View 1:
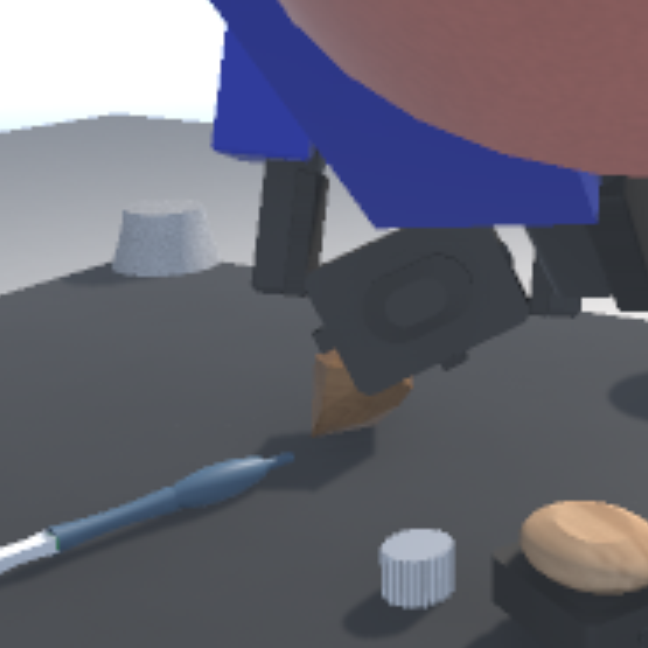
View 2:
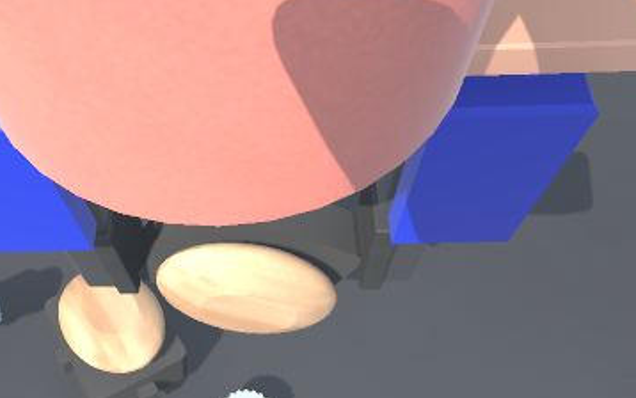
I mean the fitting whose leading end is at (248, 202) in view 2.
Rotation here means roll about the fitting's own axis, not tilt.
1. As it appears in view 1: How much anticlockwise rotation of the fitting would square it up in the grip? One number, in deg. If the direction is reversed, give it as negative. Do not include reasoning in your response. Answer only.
-30.9
